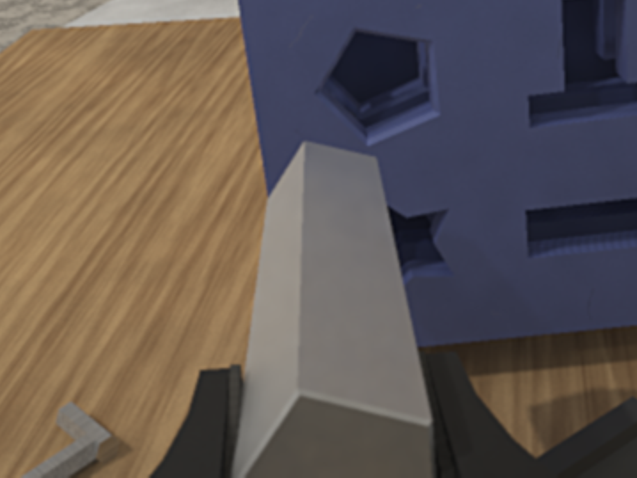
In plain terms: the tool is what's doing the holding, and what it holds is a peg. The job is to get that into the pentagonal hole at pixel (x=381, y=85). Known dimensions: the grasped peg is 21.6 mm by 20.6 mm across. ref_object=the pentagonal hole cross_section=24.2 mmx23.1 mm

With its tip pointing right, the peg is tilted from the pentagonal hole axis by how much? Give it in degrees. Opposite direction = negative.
1
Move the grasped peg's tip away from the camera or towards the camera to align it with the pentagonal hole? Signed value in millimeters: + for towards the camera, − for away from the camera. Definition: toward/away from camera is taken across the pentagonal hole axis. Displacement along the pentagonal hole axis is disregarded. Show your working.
Tip at (328, 194), pentagonal hole at (381, 85)
Gap along the axis ≈ 26.4 mm
Pushed straight in, it lands at (320, 135)
Its miss has a component of 36.9 px away from the camera
Scale that way ≈ 4.42 px/mm
Offset = 36.9 / 4.42 = 8.3 mm
Answer: 8.3
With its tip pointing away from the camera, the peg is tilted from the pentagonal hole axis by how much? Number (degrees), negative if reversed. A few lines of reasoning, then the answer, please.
If it were straight, the peg would be seen about 28° from end-on
It's seen about 20° from end-on
Its rear end leans 28 - 20 = 8° towards the camera, so its tip points away from the camera
Answer: 8
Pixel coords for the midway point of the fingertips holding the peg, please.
(328, 378)
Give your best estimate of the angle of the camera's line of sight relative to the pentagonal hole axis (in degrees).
22
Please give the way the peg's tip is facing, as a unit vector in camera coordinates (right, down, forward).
[0.09, -0.20, 0.97]
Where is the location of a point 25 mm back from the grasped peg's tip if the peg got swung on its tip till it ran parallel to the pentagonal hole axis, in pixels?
(338, 268)
